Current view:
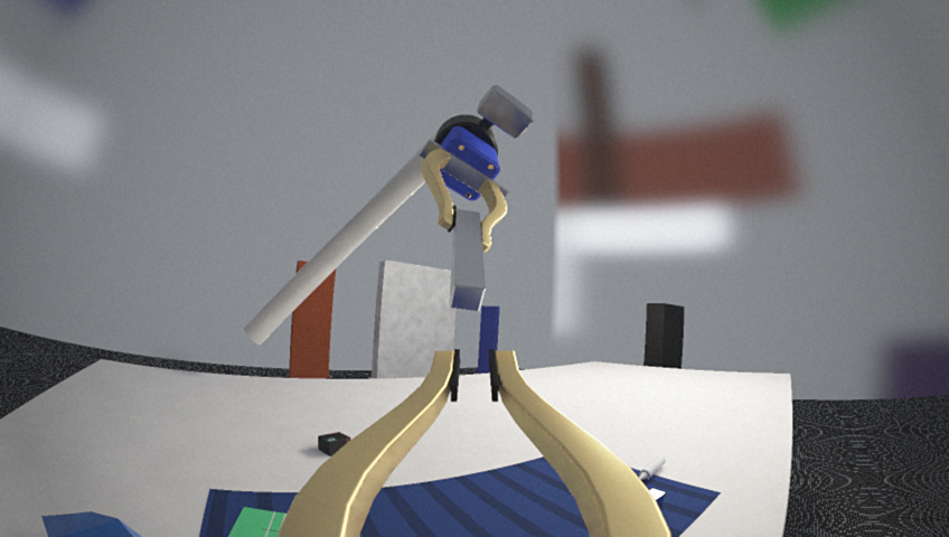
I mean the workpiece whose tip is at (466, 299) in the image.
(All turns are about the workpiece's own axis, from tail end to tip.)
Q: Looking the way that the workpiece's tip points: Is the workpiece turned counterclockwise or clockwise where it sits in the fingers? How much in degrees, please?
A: 25° clockwise

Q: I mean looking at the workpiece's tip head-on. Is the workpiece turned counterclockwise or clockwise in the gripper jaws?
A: Counterclockwise

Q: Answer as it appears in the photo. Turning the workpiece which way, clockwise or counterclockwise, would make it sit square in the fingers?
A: Clockwise

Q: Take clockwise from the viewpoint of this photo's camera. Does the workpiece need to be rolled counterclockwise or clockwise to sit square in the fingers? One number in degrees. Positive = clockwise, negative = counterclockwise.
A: 25
